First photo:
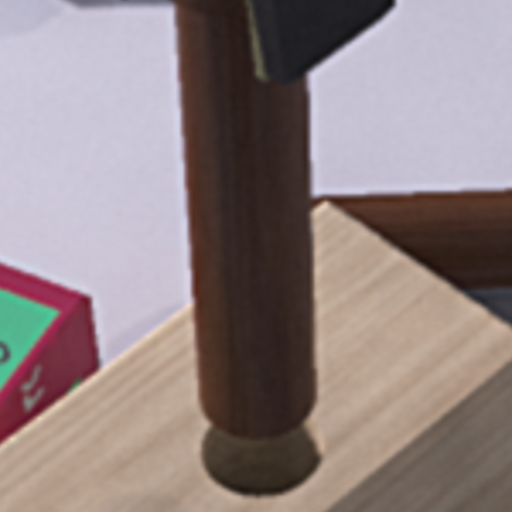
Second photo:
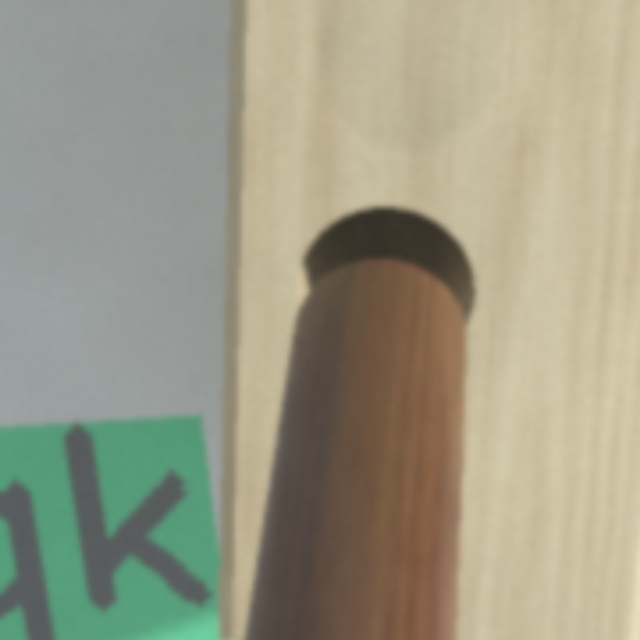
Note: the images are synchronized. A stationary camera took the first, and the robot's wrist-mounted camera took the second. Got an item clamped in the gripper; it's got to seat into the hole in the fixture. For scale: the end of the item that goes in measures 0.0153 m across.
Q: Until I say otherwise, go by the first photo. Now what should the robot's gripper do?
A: It's lined up and straight, so guide it straight in.
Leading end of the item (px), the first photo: (257, 394)
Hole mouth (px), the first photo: (262, 448)
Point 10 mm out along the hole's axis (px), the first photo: (257, 399)
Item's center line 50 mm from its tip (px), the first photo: (245, 108)
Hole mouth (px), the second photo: (386, 290)
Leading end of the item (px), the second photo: (380, 339)
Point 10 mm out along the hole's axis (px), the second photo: (381, 335)
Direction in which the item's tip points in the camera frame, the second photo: [0.05, -0.53, 0.85]
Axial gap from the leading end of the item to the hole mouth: 0.0109 m
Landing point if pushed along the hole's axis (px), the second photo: (385, 290)
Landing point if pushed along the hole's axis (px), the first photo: (262, 449)
